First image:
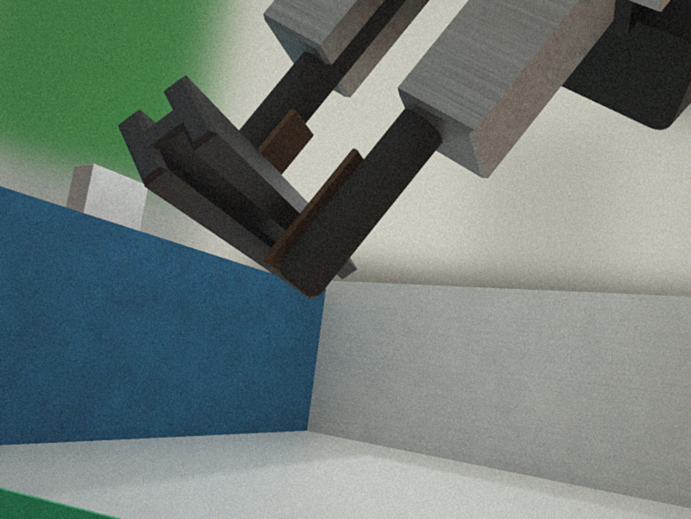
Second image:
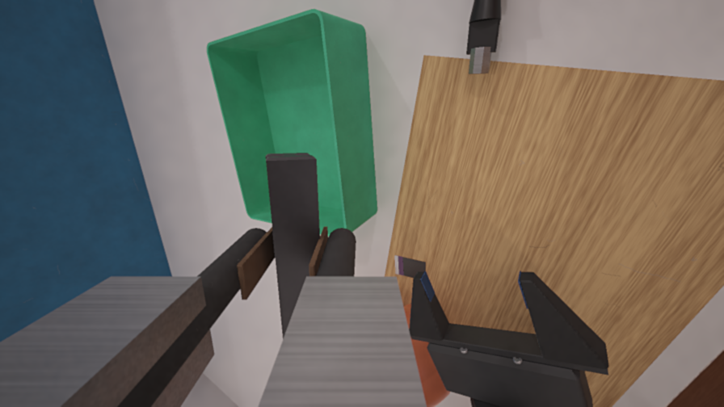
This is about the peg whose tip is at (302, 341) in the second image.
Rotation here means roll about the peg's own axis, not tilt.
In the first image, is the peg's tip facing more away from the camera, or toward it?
toward
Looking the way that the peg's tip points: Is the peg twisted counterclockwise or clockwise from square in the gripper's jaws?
counterclockwise
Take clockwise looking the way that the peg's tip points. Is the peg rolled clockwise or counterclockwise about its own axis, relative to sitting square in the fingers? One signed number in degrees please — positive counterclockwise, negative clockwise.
19.3
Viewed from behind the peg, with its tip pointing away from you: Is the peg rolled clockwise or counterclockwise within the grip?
counterclockwise
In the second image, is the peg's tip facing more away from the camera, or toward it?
away
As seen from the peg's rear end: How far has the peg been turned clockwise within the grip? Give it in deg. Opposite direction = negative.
-19.3
